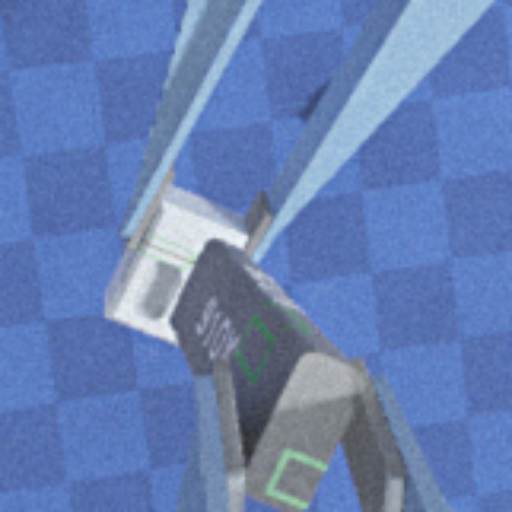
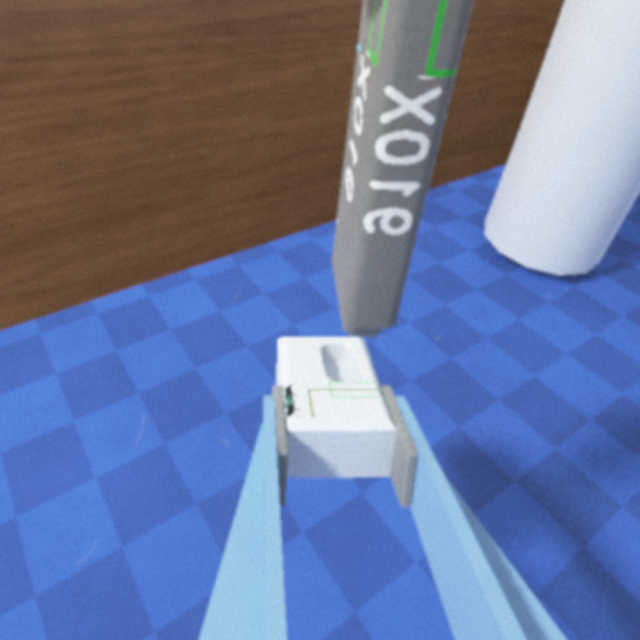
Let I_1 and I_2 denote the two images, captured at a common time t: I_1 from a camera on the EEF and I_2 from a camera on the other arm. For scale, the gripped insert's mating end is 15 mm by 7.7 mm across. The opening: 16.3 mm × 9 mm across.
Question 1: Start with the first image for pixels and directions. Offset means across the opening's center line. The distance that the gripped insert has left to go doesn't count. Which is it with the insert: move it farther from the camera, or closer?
Move it farther from the camera, 15.3 mm.
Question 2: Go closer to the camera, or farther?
Farther.
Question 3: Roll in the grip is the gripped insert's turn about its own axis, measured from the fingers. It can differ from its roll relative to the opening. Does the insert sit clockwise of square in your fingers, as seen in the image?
Yes
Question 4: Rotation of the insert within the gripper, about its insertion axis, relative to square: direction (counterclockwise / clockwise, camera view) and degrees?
clockwise, 26°
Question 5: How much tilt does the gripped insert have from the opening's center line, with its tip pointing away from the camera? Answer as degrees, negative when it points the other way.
11
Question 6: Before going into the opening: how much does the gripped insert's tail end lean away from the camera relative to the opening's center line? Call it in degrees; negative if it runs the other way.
-11
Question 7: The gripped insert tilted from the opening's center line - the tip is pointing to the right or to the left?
left
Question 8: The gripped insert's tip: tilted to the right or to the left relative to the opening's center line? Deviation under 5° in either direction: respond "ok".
left
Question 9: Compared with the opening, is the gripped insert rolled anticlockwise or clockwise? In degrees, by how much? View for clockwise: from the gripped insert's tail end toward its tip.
2° clockwise
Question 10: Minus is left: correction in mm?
-11.2 mm
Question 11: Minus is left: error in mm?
11.2 mm
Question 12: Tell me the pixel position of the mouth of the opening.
(156, 291)
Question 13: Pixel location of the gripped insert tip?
(203, 281)
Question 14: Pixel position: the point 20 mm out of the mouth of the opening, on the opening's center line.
(158, 333)
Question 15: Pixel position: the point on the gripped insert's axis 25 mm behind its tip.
(227, 317)
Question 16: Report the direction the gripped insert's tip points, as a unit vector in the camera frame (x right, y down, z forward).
[-0.12, -0.07, 0.99]
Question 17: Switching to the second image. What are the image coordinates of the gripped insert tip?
(358, 311)
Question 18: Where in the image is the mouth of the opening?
(340, 361)
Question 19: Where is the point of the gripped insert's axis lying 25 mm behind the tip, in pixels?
(375, 208)
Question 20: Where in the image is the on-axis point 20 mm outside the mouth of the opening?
(347, 294)
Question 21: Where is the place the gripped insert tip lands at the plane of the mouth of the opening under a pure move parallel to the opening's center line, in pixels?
(346, 412)
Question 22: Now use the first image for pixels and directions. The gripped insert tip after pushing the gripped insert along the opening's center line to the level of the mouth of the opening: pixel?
(194, 231)
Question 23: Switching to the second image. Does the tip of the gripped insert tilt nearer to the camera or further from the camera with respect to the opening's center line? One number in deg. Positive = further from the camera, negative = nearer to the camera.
12
